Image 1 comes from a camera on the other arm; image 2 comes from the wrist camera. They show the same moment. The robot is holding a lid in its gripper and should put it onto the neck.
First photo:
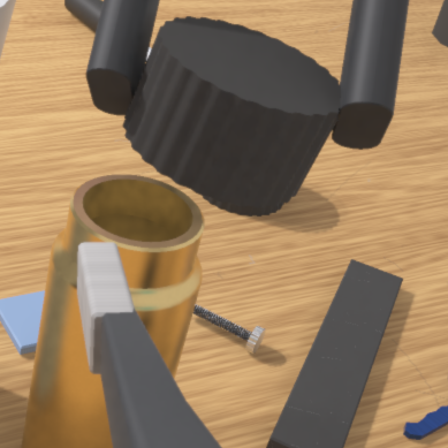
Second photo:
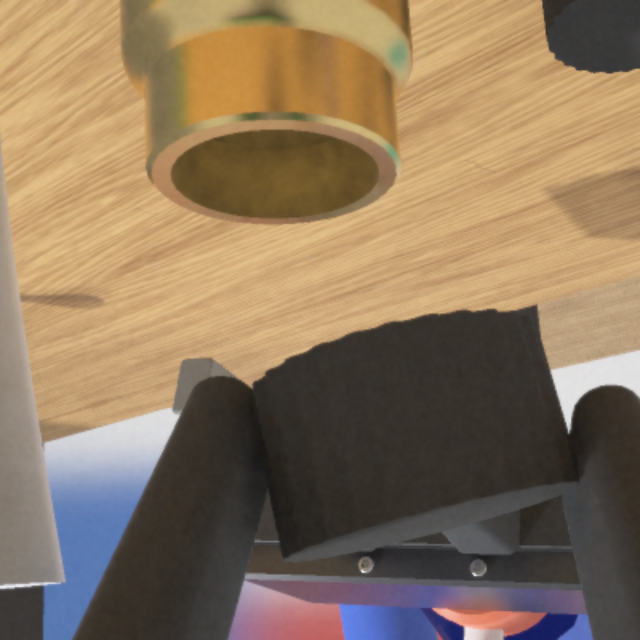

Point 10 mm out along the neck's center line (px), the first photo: [145, 174]
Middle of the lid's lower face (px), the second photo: [394, 366]
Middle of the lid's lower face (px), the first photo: [210, 151]
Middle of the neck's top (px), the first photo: [137, 208]
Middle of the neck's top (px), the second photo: [277, 178]
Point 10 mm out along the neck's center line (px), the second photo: [280, 251]
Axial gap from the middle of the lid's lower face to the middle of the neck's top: 24.5 mm
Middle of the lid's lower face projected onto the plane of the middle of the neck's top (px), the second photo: [381, 197]
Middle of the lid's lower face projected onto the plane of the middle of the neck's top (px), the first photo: [187, 242]
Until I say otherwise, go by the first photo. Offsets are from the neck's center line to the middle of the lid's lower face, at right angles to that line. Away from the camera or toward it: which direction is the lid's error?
Toward the camera.
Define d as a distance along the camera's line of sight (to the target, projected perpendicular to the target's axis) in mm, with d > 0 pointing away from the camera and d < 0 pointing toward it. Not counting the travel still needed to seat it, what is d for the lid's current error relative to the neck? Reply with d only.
-9.2
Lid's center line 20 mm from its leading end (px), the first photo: [248, 70]
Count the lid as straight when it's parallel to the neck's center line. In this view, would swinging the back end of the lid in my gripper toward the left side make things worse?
No
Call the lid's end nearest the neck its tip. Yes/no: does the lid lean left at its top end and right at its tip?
no
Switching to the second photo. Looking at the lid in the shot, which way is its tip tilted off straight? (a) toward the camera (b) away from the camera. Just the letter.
b
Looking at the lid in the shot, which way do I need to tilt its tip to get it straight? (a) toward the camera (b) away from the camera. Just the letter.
a
